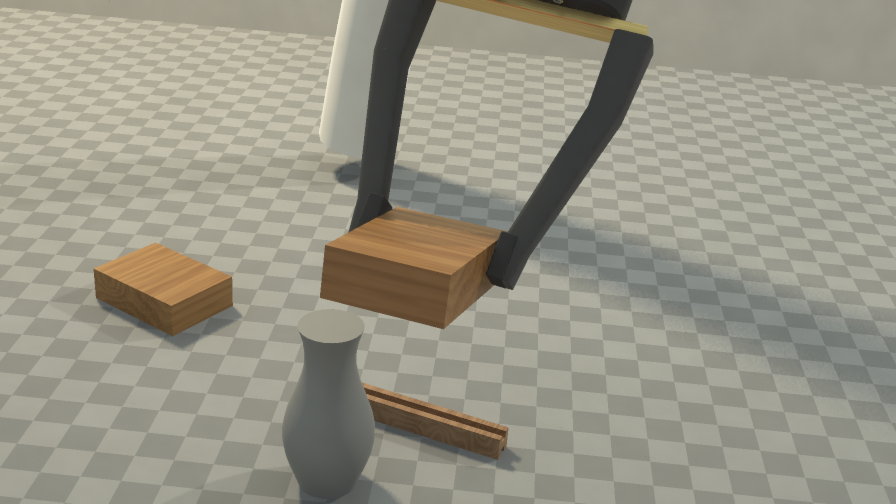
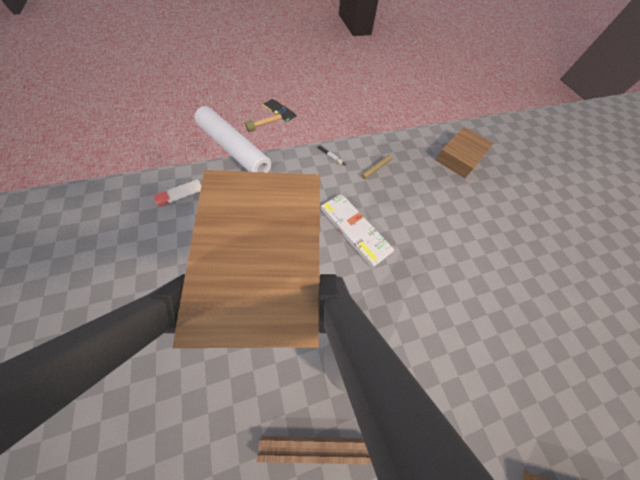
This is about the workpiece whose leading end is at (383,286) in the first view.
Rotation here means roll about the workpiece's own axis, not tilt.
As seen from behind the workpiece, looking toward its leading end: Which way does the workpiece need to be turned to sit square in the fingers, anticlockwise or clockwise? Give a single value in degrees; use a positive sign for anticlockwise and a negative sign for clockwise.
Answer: 4
